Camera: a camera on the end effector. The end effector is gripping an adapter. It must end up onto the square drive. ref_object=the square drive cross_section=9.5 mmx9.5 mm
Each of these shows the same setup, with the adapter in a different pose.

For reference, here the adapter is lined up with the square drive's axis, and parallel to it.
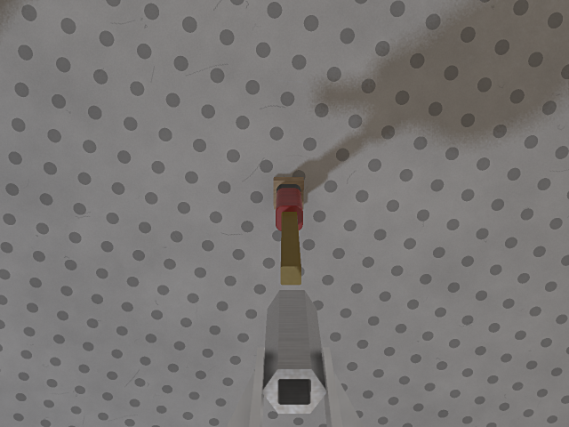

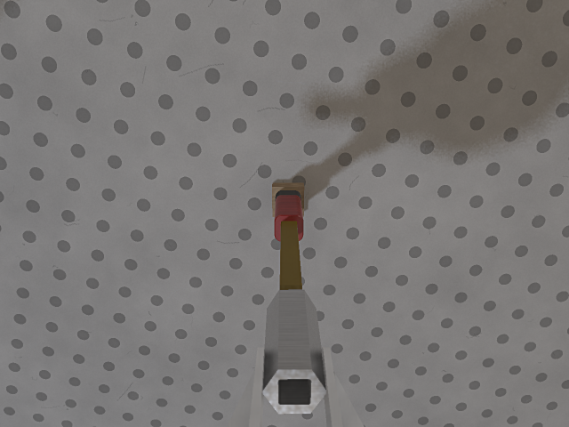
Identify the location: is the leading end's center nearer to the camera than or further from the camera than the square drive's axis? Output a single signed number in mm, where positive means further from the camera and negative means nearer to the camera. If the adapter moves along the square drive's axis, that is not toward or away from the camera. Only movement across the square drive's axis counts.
-0.1
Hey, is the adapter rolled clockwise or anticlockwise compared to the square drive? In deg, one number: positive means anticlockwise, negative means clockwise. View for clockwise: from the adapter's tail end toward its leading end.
0
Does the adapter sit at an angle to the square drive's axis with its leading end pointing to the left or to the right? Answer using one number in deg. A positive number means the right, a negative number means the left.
0
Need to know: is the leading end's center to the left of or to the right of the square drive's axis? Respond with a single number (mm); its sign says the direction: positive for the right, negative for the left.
0.1
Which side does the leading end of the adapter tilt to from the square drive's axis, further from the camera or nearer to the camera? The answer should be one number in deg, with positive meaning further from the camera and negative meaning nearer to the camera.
0
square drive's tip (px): [290, 294]
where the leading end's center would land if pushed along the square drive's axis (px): [291, 294]

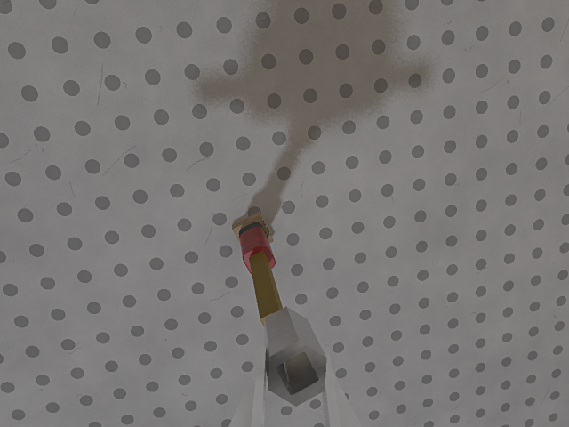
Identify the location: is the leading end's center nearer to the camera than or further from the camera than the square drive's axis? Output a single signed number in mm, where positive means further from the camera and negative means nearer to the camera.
-3.2
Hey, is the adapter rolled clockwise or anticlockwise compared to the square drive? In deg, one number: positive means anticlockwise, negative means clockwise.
0
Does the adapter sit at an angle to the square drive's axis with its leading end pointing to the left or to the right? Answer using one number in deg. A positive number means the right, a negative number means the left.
0
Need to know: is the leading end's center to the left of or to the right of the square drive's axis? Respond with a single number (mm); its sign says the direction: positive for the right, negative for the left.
3.7
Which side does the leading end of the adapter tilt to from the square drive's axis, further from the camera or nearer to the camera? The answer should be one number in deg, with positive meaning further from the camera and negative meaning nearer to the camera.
16
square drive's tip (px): [274, 322]
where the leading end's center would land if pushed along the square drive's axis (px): [280, 314]

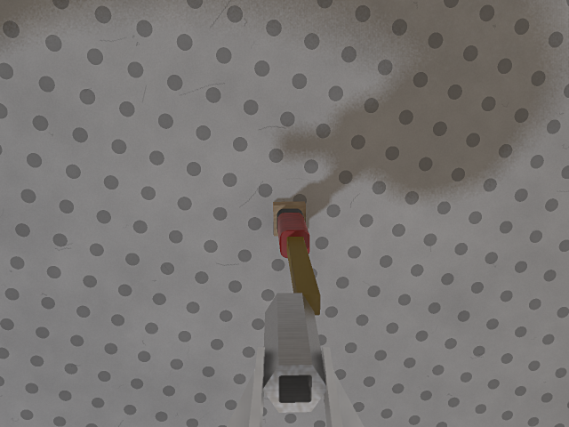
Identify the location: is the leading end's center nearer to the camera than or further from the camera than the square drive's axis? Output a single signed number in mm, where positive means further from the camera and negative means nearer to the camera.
0.4
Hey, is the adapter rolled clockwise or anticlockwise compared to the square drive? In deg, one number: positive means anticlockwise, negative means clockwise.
0
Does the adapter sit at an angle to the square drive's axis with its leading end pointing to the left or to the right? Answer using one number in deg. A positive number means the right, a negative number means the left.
2
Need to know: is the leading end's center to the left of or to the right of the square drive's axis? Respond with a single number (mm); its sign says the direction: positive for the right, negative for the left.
-8.1
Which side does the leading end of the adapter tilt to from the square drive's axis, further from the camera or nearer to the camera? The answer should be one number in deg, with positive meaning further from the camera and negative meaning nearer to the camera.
-1
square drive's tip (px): [308, 305]
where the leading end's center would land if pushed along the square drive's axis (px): [289, 309]

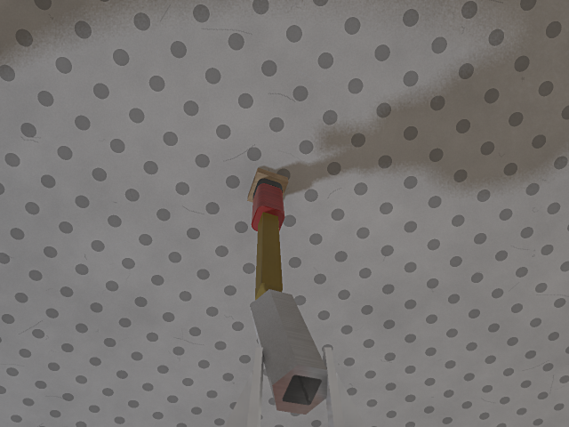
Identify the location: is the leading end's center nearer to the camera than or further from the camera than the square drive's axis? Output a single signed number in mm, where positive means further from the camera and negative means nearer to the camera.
0.4
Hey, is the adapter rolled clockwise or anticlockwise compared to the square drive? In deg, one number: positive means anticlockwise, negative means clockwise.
-3
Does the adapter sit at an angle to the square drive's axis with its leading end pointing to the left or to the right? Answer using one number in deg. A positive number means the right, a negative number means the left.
-11
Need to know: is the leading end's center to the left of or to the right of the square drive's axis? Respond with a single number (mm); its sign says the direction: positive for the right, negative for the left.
1.5
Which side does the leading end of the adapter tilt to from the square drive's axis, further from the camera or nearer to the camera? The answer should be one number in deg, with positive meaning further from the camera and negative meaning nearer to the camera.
4
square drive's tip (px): [268, 294]
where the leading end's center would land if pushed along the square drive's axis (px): [272, 295]

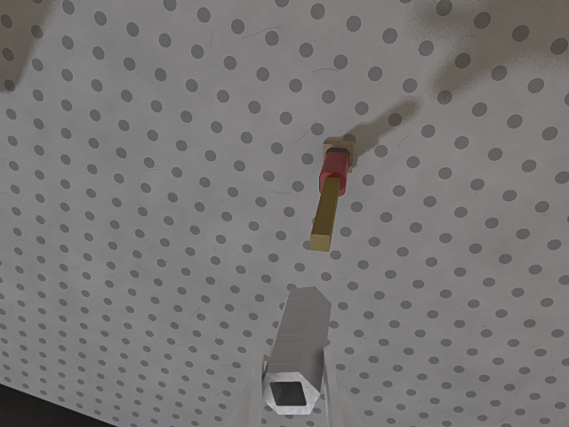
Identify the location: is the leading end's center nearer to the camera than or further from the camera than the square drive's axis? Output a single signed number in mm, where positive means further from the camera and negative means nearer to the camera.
0.0
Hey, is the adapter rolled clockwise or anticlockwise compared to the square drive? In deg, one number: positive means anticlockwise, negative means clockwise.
12
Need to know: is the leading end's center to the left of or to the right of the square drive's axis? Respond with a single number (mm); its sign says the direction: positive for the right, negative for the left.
0.1
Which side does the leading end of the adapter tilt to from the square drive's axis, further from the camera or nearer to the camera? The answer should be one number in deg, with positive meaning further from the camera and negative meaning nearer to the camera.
4
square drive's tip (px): [320, 243]
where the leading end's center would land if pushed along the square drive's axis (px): [320, 243]

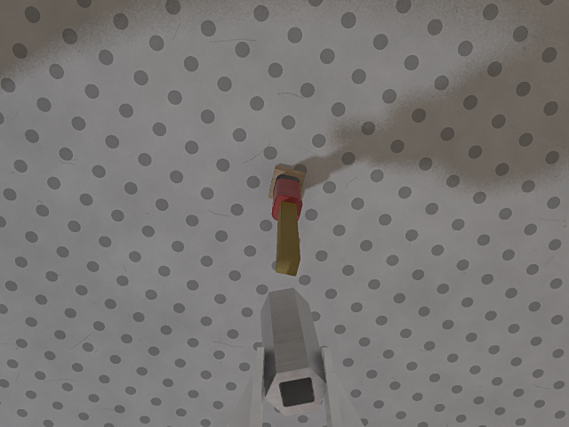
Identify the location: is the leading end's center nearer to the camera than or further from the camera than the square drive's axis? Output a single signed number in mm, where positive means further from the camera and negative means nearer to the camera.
7.0
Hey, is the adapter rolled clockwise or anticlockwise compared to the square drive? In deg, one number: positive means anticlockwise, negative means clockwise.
22
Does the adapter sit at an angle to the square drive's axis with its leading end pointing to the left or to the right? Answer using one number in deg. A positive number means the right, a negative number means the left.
-5
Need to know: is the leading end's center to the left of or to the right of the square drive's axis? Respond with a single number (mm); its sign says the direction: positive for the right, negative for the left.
-1.6
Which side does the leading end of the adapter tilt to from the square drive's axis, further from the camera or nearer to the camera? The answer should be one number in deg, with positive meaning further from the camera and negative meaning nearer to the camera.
-1
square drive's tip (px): [288, 265]
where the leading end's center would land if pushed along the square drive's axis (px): [284, 279]

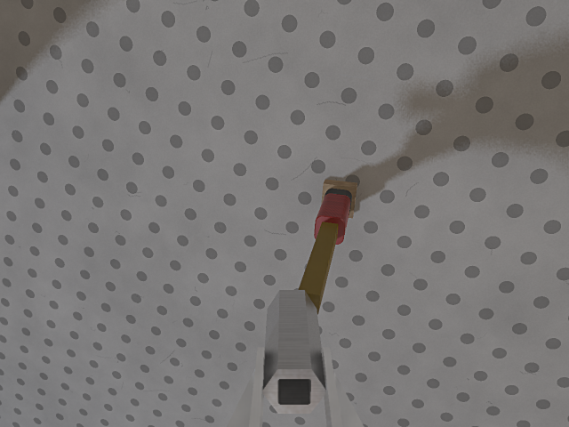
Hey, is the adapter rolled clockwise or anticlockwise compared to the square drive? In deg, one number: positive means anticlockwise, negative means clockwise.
3
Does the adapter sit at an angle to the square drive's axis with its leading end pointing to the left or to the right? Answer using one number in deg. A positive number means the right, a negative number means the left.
-12
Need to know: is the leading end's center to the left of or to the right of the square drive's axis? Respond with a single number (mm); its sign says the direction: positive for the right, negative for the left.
-5.4
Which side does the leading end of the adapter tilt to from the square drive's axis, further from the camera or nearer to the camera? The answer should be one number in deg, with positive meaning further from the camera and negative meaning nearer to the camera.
5
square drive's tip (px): [307, 303]
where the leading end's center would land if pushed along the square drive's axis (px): [294, 301]
